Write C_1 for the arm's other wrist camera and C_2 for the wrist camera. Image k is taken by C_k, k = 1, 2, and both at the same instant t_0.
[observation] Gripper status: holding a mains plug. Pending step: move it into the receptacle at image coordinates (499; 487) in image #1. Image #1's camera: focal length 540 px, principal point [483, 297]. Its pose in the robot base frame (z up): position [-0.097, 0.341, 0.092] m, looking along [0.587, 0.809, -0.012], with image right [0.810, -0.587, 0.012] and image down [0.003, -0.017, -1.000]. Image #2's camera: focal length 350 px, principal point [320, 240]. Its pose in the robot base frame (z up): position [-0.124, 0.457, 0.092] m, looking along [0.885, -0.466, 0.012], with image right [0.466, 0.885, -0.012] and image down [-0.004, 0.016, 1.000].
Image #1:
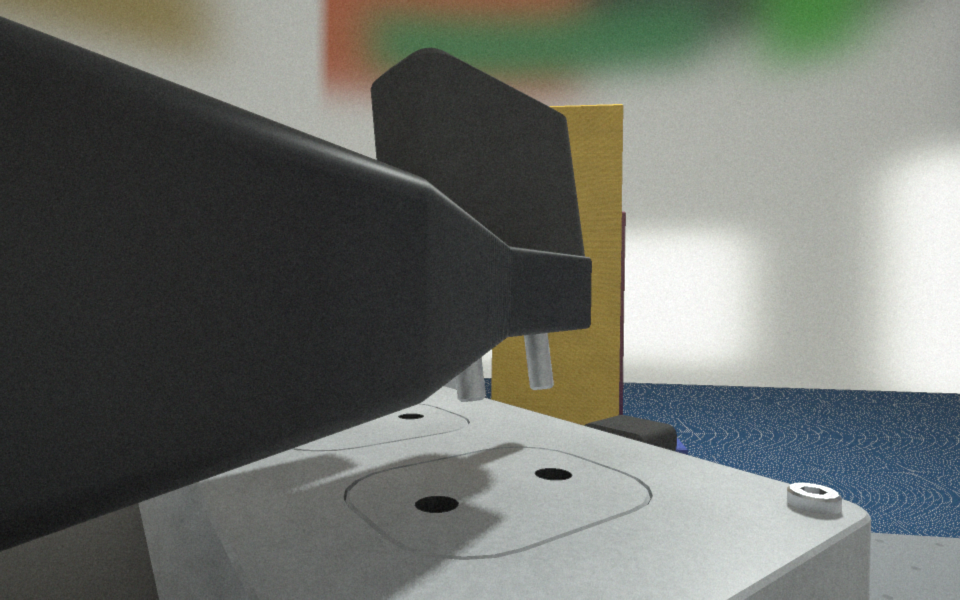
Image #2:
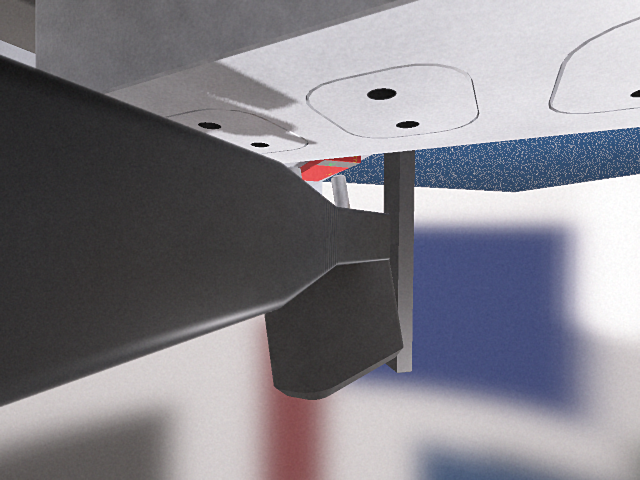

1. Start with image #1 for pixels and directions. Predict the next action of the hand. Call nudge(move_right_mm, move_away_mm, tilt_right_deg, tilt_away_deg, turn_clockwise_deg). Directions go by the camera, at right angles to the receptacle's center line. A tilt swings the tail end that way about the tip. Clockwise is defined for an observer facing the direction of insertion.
nudge(-1.3, -21.2, 7, -8, 13)
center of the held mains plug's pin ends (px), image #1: [509, 394]
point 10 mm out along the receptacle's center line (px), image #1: [500, 411]
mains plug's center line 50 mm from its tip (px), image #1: [478, 115]
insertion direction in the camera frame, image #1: [-0.01, 1.00, 0.01]
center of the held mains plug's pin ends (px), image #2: [316, 172]
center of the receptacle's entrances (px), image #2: [237, 136]
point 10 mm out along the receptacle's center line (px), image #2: [236, 175]
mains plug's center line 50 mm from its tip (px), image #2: [344, 358]
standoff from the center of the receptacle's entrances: 8.2 mm
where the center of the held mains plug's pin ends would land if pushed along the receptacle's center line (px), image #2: [316, 142]
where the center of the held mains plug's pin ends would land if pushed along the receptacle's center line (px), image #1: [509, 442]
